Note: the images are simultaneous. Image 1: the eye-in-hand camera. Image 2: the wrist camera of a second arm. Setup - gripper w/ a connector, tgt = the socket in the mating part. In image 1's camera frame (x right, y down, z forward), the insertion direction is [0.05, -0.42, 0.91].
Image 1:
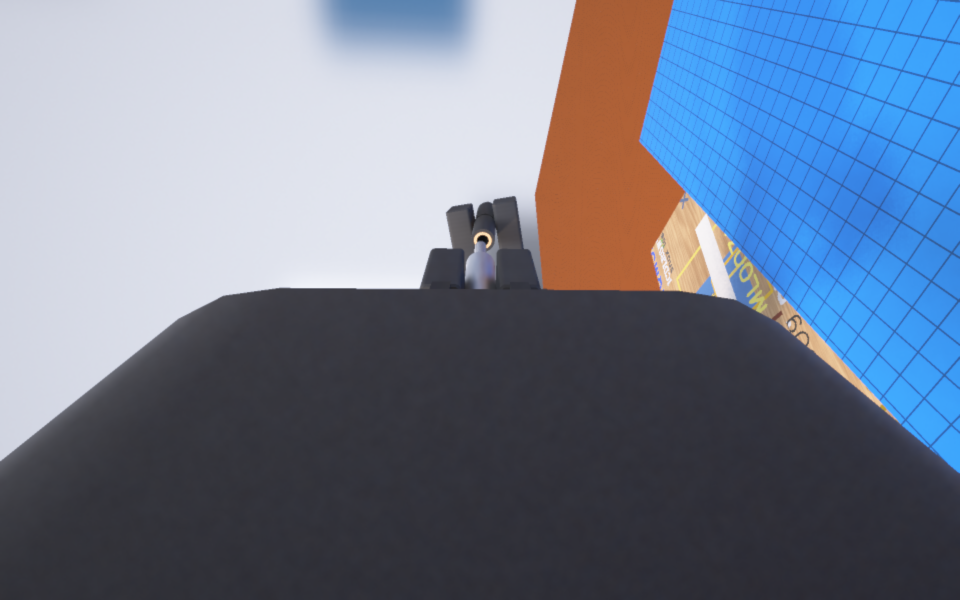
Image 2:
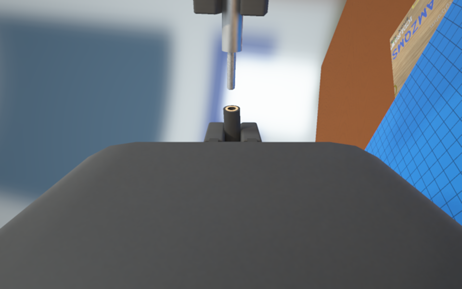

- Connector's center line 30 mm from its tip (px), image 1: x=480, y=280
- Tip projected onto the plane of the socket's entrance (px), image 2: x=231, y=107
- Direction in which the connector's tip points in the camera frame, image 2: [-0.02, 0.84, 0.54]
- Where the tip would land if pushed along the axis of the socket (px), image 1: x=482, y=237
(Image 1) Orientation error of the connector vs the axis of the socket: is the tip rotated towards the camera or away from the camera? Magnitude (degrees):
Away, 1 degree
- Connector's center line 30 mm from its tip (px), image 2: x=232, y=20
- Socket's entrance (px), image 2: x=231, y=108
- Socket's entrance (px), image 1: x=482, y=240
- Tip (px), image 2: x=231, y=89
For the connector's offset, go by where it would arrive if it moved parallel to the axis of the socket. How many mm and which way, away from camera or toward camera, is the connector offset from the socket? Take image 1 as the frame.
1.1 mm toward the camera.
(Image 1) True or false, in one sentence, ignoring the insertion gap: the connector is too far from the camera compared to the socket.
False, it is not too far from the camera.
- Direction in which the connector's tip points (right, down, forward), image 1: [0.00, -0.42, 0.91]
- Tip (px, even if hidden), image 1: x=480, y=246
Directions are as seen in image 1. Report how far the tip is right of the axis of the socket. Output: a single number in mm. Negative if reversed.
-0.5
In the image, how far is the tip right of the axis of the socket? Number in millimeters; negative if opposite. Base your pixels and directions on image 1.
-0.5
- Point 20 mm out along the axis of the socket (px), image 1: x=479, y=259
